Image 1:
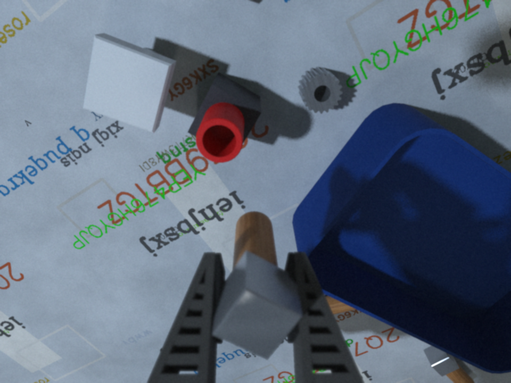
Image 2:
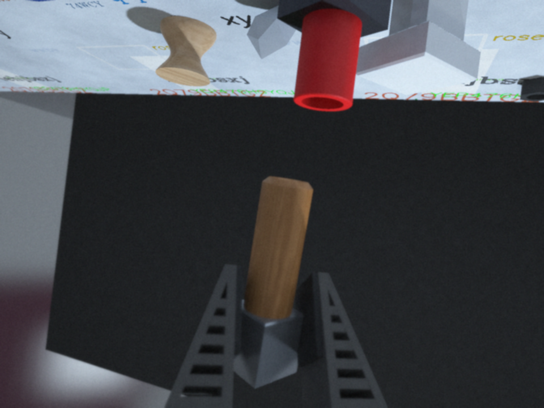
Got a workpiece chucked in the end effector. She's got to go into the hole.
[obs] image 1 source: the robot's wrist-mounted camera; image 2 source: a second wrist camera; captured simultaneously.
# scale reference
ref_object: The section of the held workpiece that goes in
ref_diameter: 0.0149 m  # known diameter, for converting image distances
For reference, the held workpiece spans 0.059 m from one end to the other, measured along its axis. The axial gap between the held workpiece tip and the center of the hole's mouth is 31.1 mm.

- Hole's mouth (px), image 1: [219, 141]
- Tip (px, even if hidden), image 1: [254, 226]
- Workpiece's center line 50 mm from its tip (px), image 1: [256, 305]
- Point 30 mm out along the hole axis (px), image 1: [212, 168]
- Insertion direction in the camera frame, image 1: [0.00, -0.47, 0.89]
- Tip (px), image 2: [288, 179]
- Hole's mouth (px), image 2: [322, 103]
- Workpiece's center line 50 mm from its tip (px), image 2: [262, 340]
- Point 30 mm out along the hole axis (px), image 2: [312, 185]
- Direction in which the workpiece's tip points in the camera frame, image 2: [0.16, -0.98, -0.12]
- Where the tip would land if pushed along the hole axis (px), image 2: [301, 73]
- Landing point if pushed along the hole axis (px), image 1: [253, 191]
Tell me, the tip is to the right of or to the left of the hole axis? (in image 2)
Left
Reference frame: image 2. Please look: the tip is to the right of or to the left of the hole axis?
Left
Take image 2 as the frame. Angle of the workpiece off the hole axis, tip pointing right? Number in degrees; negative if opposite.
3
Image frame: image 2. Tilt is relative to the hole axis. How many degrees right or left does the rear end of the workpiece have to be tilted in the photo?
3° right.
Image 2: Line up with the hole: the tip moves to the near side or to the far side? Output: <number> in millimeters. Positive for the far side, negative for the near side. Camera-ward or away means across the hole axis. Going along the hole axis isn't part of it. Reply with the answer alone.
28.9
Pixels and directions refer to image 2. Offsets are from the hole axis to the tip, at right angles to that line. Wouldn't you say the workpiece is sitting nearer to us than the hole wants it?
Yes
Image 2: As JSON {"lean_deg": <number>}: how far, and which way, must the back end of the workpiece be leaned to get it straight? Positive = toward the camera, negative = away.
{"lean_deg": 7}
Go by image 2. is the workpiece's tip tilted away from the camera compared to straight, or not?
no
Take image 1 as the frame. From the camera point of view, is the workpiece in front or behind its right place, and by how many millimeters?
Behind, 23.6 mm
